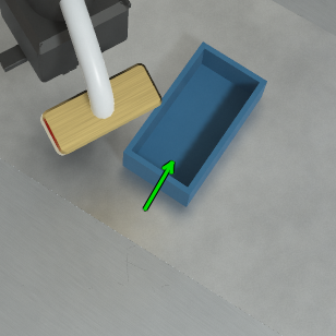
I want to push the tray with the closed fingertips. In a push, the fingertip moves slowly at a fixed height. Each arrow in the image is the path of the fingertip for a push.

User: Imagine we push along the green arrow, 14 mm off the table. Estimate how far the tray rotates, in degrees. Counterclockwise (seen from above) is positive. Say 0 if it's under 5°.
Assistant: 0
